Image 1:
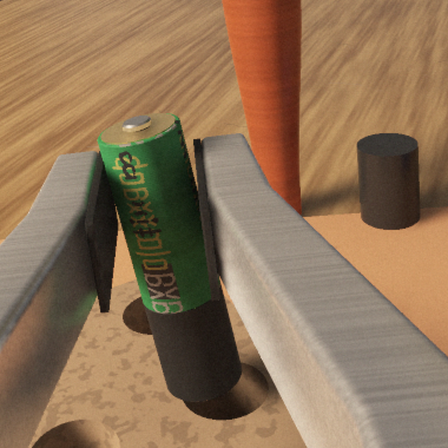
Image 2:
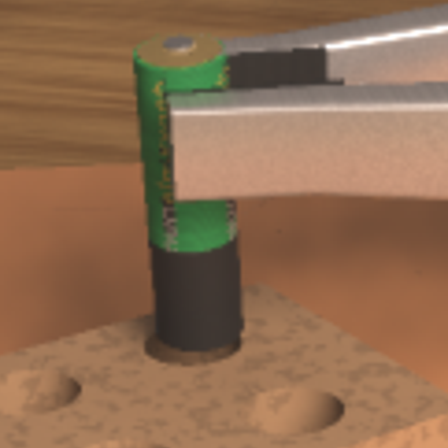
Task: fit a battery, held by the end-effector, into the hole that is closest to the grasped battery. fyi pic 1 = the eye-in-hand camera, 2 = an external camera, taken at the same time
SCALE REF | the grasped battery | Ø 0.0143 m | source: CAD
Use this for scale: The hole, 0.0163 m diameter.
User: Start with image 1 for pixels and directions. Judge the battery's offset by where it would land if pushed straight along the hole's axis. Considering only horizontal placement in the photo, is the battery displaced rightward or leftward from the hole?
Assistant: It's displaced leftward.
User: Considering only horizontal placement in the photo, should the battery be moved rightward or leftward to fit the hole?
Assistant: It should be moved rightward.
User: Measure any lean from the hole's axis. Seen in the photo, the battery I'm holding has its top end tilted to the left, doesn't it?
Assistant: Yes
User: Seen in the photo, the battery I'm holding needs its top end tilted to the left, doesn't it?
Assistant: No
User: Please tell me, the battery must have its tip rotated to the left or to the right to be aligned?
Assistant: To the left.
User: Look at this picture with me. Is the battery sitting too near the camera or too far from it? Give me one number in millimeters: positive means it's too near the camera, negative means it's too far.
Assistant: +0.9 mm
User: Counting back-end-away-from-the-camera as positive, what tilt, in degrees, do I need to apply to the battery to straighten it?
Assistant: -2.1 degrees
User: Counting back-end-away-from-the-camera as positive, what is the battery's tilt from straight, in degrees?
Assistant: 2.1 degrees
